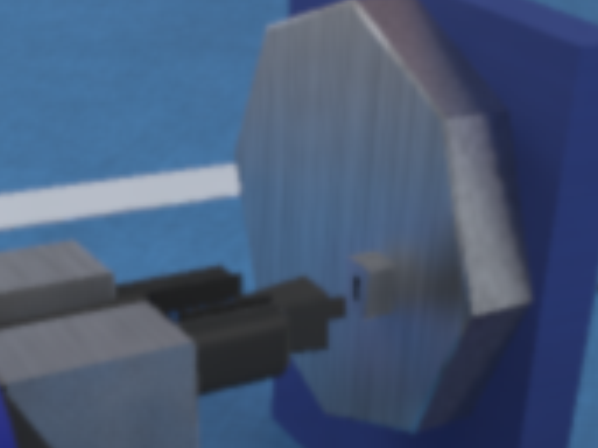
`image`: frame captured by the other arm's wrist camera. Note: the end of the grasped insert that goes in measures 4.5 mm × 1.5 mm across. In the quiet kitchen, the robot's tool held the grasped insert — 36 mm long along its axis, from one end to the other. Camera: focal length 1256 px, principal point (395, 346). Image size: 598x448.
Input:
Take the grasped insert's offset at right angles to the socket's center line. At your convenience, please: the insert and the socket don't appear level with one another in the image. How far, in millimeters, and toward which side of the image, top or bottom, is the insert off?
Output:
Toward the bottom, 3.0 mm
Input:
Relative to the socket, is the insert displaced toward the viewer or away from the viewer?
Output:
Away from the viewer
